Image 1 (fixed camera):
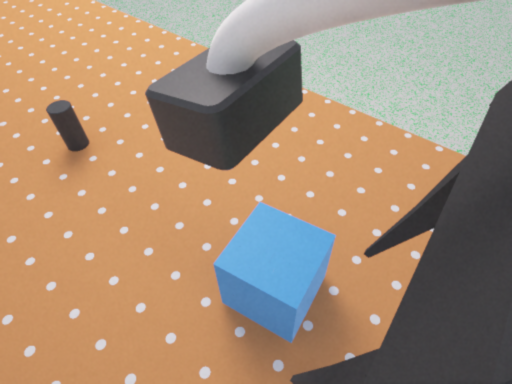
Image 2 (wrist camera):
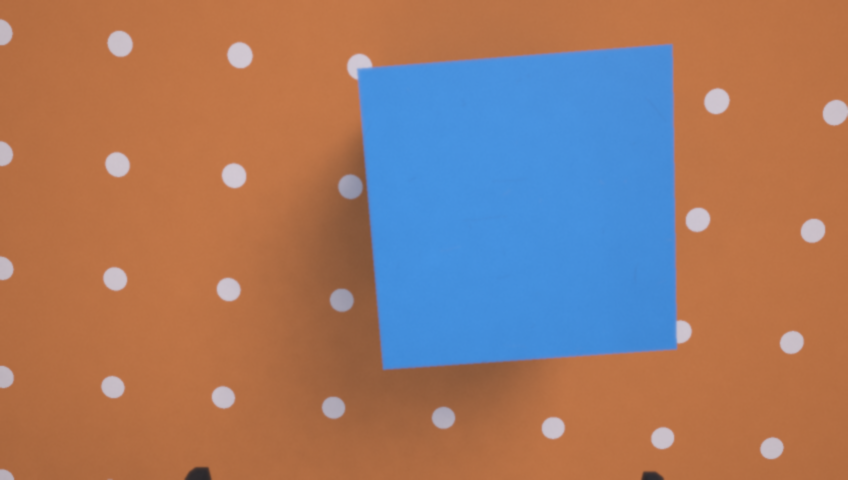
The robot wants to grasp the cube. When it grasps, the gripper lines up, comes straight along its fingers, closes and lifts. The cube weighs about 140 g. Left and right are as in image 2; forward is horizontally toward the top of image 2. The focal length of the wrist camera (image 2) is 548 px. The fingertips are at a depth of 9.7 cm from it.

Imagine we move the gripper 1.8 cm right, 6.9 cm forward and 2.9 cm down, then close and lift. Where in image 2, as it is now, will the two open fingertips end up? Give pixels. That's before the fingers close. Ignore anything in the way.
(332, 95) and (690, 98)

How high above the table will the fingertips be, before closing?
3.1 cm

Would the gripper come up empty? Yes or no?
No

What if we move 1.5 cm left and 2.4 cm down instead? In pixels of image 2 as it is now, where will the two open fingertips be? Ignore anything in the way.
(187, 412) and (532, 416)

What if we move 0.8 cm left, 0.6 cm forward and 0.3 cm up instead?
(157, 447) and (603, 451)
